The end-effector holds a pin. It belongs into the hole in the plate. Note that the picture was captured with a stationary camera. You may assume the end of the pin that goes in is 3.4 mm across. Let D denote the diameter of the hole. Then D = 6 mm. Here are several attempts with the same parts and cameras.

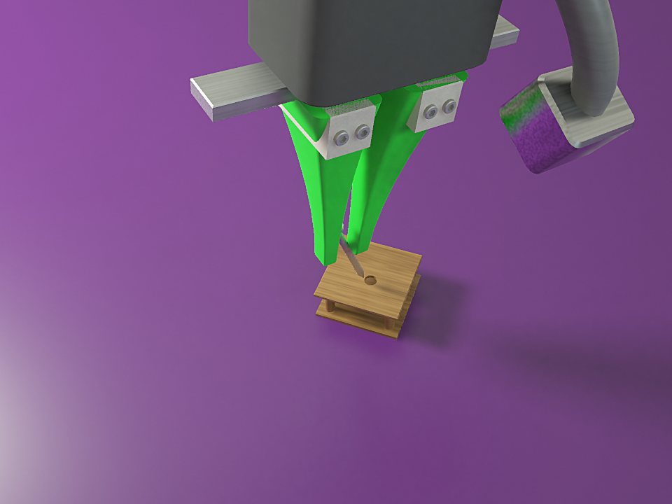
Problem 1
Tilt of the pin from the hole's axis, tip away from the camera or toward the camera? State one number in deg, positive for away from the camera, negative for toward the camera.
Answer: +10.0

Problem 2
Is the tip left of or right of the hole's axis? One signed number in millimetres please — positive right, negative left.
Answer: -3

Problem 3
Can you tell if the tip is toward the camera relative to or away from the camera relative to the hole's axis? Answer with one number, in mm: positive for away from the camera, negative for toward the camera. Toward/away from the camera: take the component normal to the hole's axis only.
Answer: -1

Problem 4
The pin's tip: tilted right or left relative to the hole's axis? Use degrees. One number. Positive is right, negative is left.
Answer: +14.7

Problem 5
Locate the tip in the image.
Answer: [363, 277]

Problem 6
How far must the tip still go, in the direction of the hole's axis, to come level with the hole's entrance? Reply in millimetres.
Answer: 3 mm

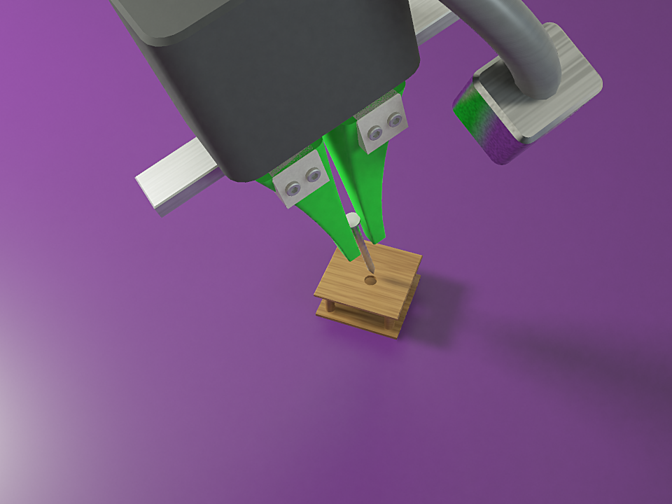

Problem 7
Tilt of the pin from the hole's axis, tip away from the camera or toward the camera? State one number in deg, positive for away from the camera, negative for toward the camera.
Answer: +8.4

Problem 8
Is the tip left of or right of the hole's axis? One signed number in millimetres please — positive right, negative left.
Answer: +1

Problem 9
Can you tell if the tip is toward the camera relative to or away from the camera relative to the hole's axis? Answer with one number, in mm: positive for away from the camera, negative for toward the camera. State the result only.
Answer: +2

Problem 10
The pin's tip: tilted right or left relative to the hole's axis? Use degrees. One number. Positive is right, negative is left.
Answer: +11.9

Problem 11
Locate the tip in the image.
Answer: [373, 273]

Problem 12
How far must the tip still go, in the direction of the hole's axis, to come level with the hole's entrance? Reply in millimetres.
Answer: 2 mm

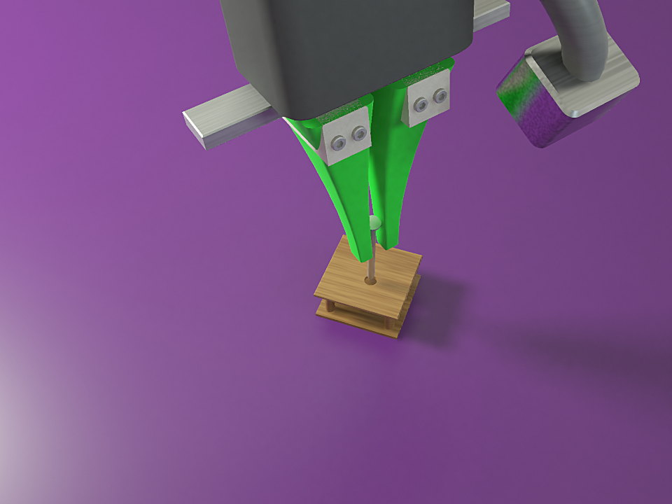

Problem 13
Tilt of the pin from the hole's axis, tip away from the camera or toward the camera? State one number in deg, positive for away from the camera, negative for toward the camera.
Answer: +5.5

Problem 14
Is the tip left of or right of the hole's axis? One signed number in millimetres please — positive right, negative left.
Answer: 0

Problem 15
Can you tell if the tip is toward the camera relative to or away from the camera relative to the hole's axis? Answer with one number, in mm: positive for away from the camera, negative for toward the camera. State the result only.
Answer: -1

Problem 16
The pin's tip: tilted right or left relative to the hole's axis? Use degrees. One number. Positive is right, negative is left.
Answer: -0.6

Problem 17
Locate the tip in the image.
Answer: [370, 281]

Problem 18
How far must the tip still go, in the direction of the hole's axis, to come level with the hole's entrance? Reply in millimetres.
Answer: 0 mm

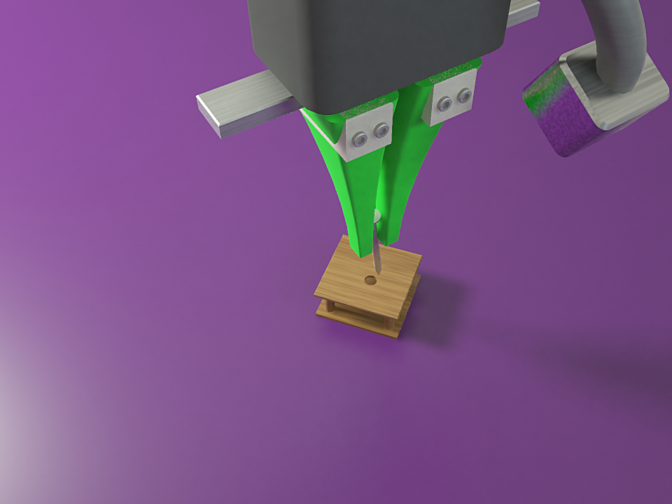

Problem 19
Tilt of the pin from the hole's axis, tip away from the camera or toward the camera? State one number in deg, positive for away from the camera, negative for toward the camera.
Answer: +7.0

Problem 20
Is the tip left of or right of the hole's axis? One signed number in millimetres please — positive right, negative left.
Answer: +4

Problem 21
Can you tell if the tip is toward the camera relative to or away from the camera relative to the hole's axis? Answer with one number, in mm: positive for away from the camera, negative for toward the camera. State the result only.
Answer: -3

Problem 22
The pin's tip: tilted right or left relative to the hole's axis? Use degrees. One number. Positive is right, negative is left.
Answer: +4.4

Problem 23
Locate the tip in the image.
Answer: [378, 274]

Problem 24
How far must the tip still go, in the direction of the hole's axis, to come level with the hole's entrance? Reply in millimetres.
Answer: 9 mm

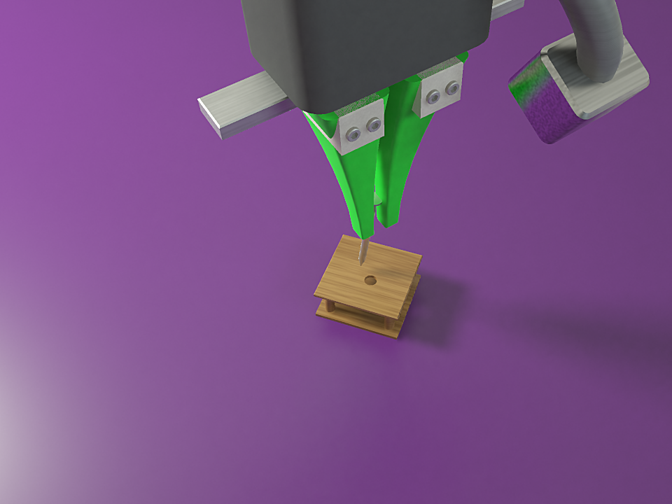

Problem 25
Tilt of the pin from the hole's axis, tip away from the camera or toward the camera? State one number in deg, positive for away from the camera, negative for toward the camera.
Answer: +0.2

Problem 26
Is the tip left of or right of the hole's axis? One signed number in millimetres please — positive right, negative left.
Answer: -5

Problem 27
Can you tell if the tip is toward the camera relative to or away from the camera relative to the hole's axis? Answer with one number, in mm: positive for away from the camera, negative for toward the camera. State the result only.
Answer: +7

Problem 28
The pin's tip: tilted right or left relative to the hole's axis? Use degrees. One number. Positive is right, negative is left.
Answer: -7.3

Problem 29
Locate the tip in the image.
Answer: [360, 265]

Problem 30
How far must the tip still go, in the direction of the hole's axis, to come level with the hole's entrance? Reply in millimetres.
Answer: 2 mm
